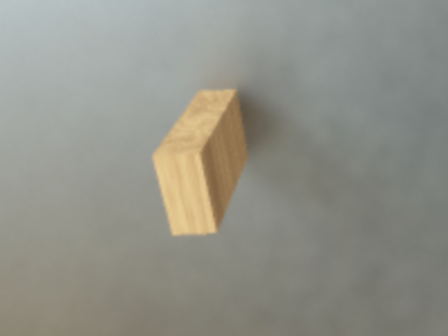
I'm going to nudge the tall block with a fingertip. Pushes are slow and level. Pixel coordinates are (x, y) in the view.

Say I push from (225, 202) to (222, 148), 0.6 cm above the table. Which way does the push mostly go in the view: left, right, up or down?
up

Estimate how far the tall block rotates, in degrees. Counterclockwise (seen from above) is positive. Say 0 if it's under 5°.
0
